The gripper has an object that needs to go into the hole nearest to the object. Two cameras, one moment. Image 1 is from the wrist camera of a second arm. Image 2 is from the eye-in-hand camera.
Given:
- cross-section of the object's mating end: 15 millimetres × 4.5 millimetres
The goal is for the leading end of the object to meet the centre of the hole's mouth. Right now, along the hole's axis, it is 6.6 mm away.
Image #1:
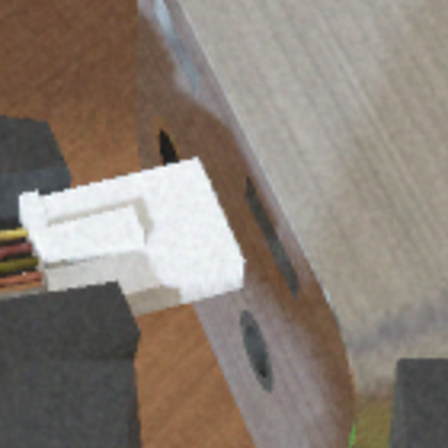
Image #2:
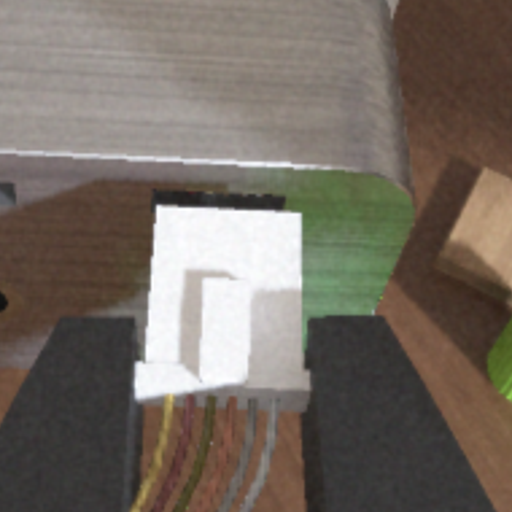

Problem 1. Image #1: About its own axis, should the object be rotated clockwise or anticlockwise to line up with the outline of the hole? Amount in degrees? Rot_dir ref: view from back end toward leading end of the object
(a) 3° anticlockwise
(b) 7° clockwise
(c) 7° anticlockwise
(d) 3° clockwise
d

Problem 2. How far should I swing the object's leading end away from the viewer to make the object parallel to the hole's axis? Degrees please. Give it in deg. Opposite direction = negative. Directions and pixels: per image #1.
1

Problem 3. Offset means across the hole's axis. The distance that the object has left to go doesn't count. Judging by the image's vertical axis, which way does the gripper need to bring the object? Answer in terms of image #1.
Down

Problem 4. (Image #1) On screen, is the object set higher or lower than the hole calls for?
higher

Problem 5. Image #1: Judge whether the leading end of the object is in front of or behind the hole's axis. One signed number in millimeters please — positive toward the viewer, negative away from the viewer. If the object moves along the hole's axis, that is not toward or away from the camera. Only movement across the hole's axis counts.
6.2

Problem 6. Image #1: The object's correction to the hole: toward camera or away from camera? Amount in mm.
Away from camera, 6.2 mm.
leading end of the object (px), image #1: (221, 221)
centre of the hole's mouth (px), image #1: (271, 238)
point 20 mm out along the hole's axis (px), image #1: (104, 289)
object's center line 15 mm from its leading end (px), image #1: (89, 255)
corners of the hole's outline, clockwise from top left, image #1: (247, 174), (299, 280), (296, 303), (245, 198)
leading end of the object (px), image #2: (227, 219)
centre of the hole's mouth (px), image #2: (218, 204)
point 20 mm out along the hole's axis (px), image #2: (219, 363)
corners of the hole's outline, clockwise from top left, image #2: (152, 189), (287, 195), (281, 218), (150, 212)
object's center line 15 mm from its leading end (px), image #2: (223, 346)
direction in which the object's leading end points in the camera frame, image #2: [0.03, -0.80, 0.59]
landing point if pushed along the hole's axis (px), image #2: (226, 168)
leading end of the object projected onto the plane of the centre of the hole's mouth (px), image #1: (277, 204)

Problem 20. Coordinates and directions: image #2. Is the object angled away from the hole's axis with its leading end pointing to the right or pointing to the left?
right

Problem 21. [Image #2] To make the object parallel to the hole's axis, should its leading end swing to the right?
no

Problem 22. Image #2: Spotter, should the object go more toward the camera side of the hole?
No
